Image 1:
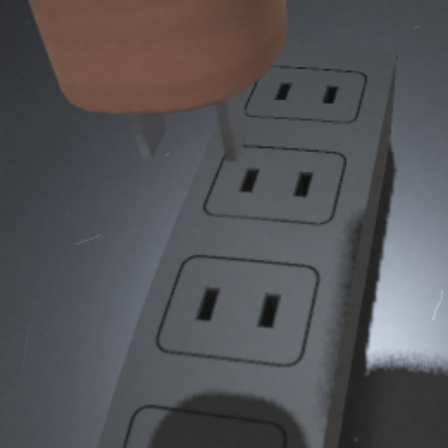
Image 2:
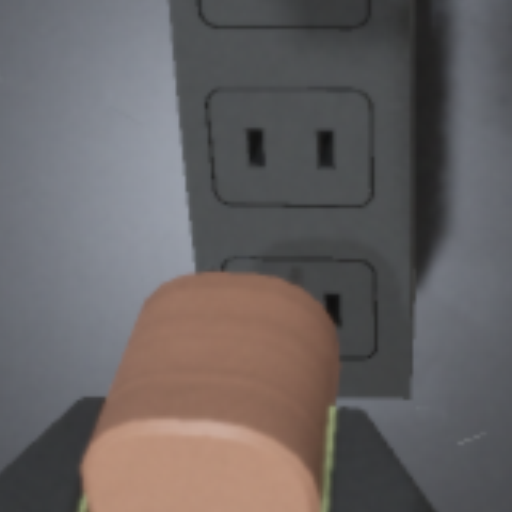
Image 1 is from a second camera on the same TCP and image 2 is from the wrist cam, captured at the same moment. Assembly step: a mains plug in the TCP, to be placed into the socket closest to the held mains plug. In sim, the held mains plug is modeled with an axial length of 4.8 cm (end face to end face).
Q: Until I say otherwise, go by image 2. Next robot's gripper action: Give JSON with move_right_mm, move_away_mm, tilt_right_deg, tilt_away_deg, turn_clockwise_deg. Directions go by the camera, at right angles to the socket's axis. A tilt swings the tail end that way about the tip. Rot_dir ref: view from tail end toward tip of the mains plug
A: {"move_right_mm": -0.1, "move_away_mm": -0.4, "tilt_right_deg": 0, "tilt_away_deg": 0, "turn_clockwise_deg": 0}
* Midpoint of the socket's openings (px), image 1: (238, 307)
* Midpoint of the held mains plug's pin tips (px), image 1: (195, 147)
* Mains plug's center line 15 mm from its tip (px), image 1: (176, 62)
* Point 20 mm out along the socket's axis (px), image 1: (221, 243)
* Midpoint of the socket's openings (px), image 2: (290, 149)
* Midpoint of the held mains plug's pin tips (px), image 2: (255, 282)
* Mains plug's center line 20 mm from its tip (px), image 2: (234, 365)
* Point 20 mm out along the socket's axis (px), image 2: (275, 204)
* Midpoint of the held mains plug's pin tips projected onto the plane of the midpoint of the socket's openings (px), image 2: (290, 151)
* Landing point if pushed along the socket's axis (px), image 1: (237, 308)
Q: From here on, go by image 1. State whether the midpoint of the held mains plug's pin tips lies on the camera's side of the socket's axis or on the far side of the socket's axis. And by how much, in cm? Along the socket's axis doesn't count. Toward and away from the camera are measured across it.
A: 0.04 cm to the camera's side
